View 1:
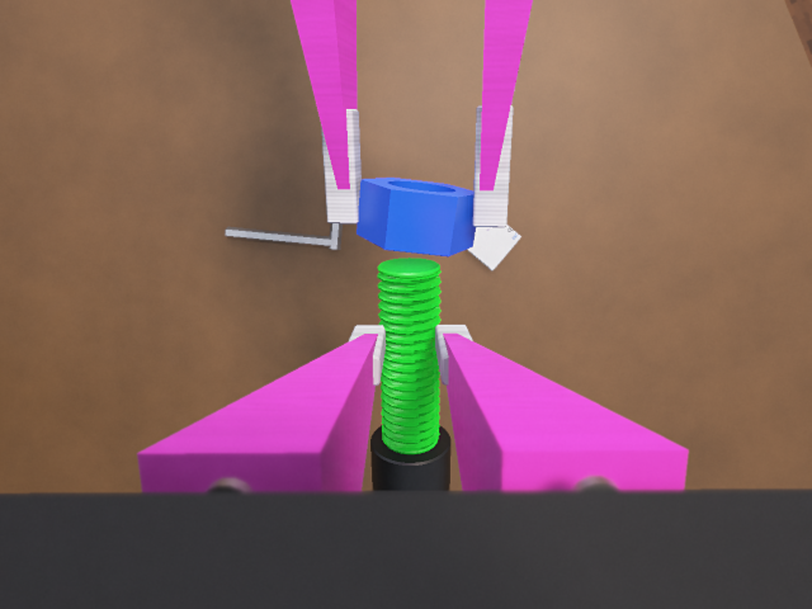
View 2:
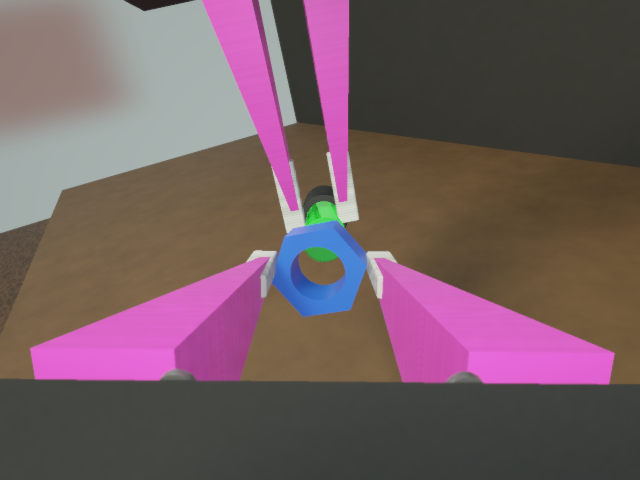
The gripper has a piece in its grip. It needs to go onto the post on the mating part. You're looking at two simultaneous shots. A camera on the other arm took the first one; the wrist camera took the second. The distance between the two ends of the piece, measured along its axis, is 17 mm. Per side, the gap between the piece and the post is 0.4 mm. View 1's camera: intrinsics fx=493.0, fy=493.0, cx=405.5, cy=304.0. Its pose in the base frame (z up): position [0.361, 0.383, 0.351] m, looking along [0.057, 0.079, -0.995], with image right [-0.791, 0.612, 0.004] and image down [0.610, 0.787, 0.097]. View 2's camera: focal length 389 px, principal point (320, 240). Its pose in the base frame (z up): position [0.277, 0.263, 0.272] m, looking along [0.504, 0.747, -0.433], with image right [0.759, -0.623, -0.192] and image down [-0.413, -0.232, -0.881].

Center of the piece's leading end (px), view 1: (415, 241)
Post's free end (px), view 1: (409, 265)
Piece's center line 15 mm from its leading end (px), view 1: (420, 193)
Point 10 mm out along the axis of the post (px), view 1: (408, 232)
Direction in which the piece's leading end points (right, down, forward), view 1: [-0.11, 0.93, 0.34]
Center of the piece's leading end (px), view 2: (323, 261)
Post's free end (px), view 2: (324, 240)
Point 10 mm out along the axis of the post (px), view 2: (324, 245)
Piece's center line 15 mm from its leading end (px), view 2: (318, 272)
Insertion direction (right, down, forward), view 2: [0.01, -0.21, 0.98]
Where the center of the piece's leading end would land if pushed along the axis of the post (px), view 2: (323, 257)
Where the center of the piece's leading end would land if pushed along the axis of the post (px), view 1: (415, 259)
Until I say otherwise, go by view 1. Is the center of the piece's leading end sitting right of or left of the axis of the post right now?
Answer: Right
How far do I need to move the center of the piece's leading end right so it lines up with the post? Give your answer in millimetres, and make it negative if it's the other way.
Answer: -1.9
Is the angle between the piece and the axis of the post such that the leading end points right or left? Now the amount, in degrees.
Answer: Left, 7.2°
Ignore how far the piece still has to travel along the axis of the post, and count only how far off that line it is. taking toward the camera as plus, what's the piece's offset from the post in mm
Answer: -7.4 mm
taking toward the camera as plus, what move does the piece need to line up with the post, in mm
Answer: +7.4 mm
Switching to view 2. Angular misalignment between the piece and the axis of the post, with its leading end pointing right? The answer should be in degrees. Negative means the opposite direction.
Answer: 7.1
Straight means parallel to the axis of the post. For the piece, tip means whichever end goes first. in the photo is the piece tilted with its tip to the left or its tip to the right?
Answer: right
